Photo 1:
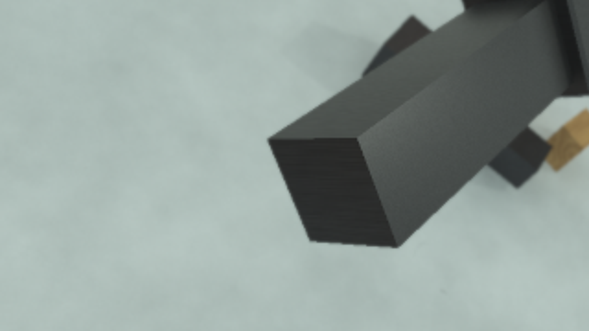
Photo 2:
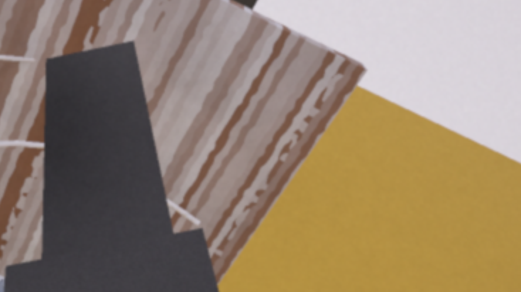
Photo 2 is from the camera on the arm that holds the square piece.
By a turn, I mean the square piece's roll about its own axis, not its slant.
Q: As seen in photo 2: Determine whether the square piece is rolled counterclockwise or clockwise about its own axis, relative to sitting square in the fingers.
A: counterclockwise

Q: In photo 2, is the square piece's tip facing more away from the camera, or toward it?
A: away

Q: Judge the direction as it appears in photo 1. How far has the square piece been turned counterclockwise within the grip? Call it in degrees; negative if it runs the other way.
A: -7

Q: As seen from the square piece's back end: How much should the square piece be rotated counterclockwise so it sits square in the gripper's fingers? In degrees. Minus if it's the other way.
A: -7

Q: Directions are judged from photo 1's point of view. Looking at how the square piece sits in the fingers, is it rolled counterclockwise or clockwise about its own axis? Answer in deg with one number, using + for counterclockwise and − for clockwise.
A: -7
